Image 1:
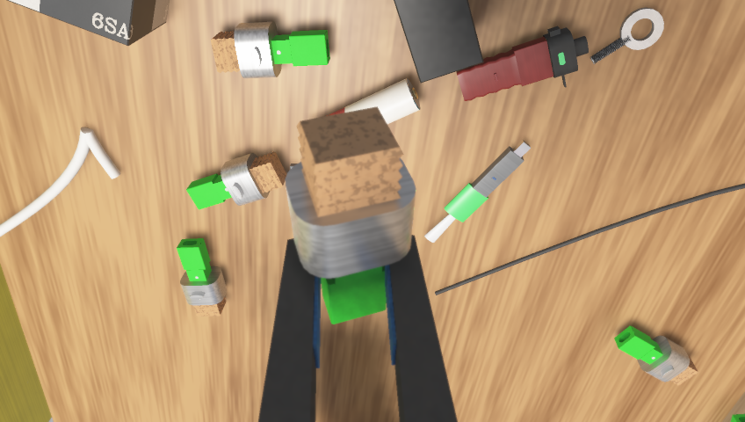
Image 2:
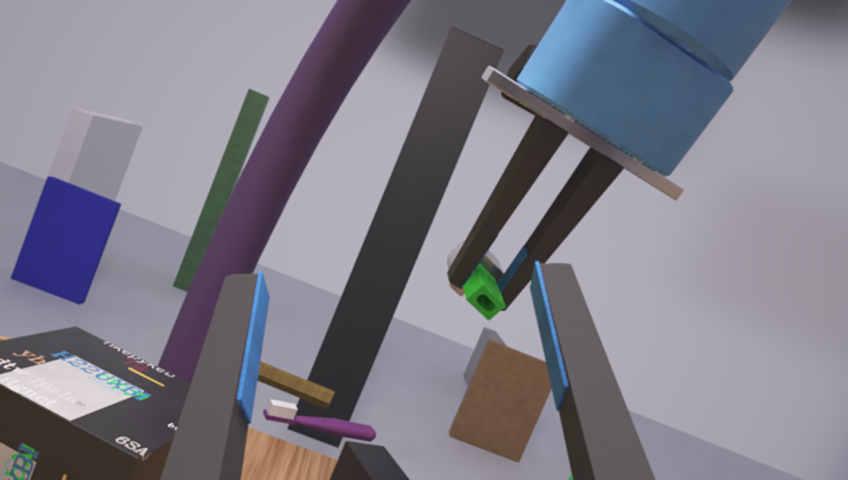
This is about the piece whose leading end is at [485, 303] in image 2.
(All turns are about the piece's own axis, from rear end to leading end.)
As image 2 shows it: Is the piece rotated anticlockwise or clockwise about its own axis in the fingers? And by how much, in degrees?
15° clockwise
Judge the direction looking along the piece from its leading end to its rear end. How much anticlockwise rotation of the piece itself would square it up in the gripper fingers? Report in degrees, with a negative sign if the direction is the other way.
15
